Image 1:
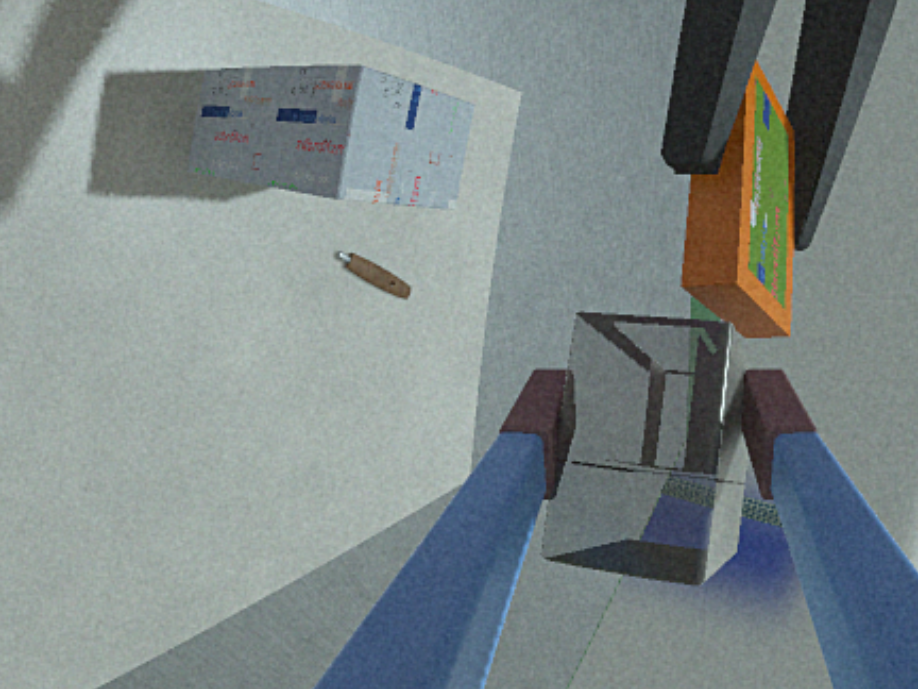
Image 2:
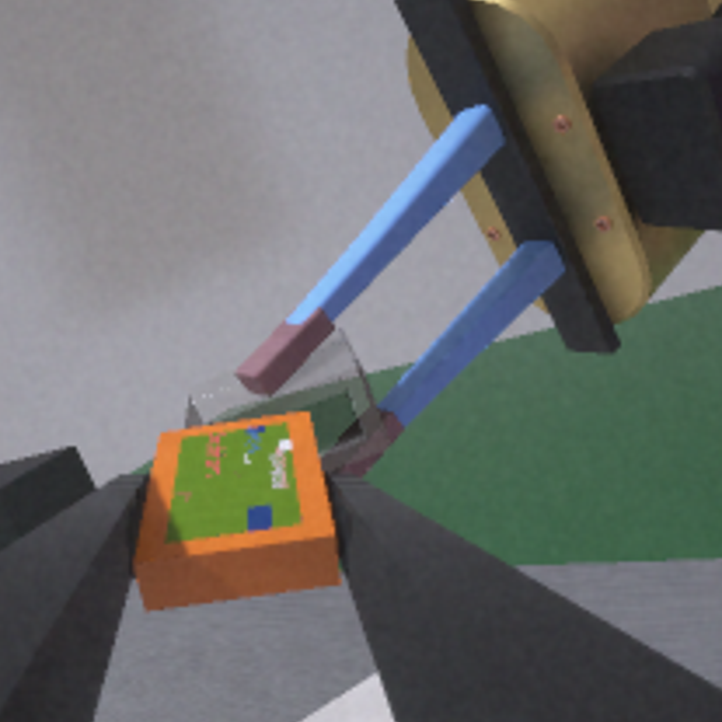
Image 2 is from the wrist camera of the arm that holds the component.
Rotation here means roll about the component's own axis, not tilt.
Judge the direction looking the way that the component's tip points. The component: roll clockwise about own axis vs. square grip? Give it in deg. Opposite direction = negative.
-9.3
